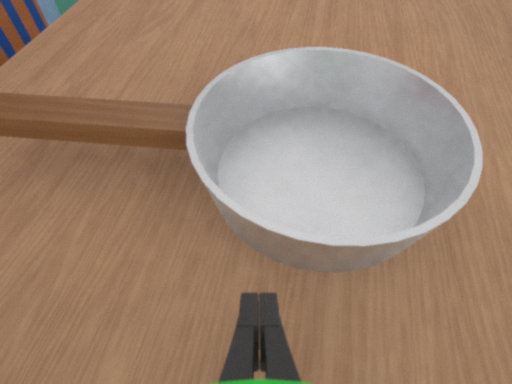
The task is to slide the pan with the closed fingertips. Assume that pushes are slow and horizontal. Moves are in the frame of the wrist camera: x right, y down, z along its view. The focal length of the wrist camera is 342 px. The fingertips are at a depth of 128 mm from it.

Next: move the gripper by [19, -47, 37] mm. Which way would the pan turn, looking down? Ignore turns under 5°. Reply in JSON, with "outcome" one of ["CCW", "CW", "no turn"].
{"outcome": "no turn"}
